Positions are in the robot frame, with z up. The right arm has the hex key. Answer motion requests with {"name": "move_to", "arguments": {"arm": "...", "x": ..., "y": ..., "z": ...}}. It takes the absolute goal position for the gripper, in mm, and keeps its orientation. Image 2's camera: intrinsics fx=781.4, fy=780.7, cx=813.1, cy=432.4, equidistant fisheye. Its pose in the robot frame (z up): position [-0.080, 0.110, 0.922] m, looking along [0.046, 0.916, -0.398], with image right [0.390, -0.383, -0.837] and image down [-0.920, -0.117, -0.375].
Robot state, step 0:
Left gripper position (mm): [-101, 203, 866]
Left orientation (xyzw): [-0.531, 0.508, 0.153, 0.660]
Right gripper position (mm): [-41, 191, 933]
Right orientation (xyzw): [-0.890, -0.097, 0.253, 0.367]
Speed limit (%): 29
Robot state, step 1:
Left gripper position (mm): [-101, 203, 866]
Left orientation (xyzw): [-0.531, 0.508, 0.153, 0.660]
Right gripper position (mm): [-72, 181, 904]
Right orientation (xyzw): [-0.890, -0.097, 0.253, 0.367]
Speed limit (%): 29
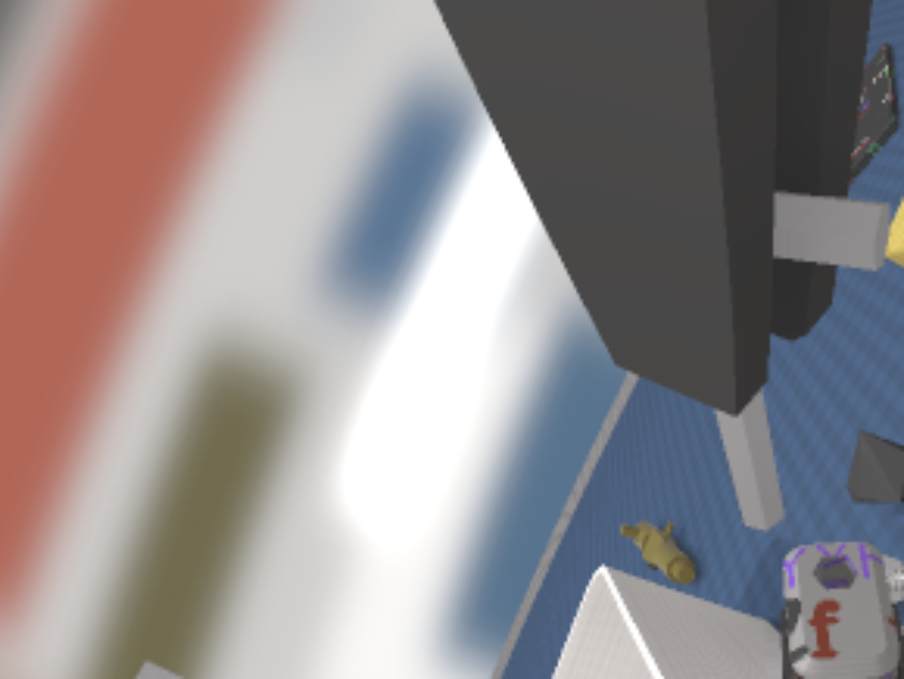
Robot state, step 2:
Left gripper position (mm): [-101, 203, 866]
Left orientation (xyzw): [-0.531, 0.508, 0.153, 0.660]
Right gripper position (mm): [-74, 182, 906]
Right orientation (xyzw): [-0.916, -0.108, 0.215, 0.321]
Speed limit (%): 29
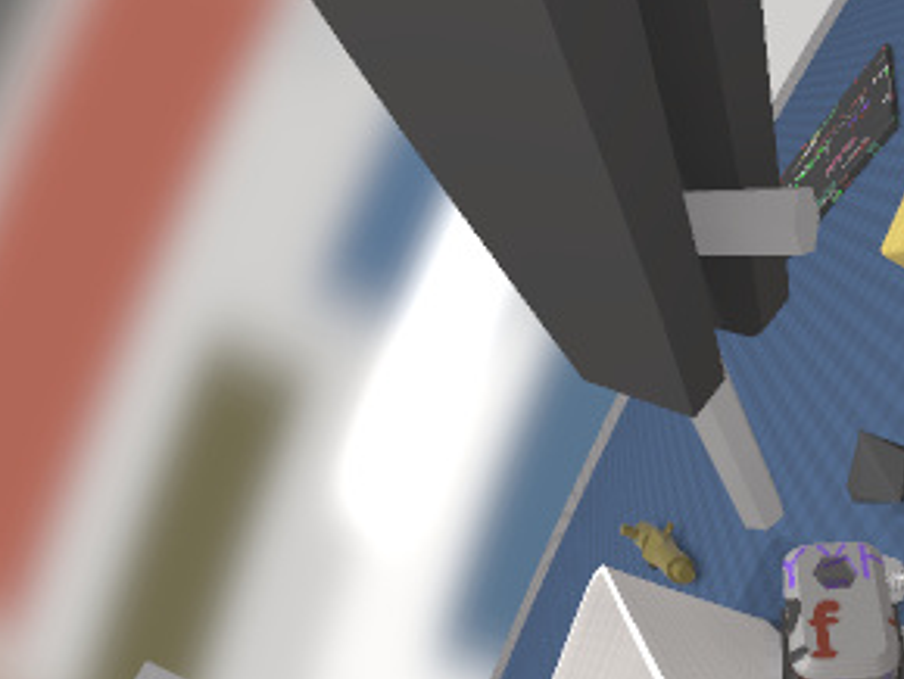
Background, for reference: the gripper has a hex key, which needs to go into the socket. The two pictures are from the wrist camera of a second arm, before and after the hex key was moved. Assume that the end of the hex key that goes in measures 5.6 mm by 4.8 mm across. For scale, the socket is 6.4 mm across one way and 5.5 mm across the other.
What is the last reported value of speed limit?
29%
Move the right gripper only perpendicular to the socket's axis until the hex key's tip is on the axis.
{"name": "move_to", "arguments": {"arm": "right", "x": -70, "y": 179, "z": 898}}
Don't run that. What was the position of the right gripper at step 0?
[-41, 191, 933]
